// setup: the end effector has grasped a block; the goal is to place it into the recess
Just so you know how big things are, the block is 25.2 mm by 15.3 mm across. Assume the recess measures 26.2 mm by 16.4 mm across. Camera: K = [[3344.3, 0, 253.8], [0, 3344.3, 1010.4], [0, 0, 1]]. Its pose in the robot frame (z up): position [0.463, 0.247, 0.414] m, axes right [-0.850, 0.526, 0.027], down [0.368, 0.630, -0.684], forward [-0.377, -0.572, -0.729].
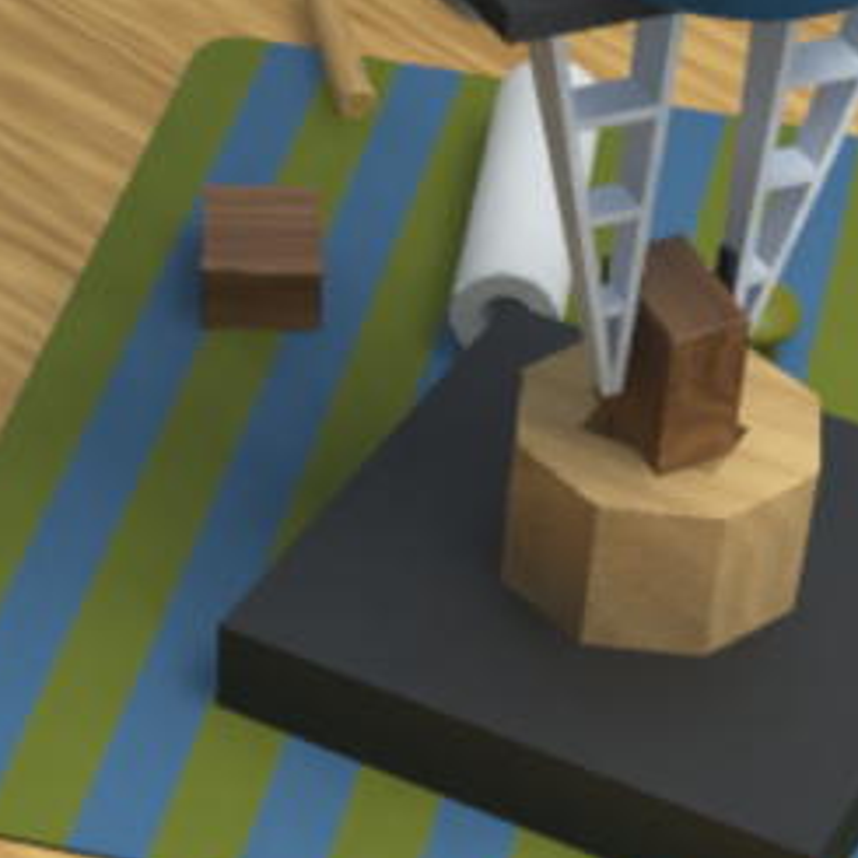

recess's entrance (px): [664, 428]
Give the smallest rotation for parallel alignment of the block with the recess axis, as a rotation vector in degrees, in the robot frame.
[3, -5, 0]
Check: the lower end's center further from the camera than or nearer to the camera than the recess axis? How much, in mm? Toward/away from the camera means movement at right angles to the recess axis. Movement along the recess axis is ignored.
1 mm nearer
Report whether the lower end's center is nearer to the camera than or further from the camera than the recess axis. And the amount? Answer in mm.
1 mm nearer
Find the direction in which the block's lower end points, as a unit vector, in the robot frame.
[-0.08, -0.06, -1.00]
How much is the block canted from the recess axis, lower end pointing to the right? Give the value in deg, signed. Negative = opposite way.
1
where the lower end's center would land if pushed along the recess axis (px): [660, 431]
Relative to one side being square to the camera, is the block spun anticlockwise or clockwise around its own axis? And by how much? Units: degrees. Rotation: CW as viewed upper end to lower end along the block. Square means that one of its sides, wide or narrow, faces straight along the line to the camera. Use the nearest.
32 deg anticlockwise
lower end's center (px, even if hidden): [661, 424]
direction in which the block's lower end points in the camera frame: [0.01, 0.62, 0.79]
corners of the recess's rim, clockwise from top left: [617, 381], [750, 427], [712, 476], [578, 428]
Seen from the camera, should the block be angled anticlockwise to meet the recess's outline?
Yes
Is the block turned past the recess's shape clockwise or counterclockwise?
clockwise
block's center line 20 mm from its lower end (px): [671, 337]
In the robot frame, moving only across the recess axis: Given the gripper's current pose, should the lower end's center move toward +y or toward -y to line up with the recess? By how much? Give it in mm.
0 mm
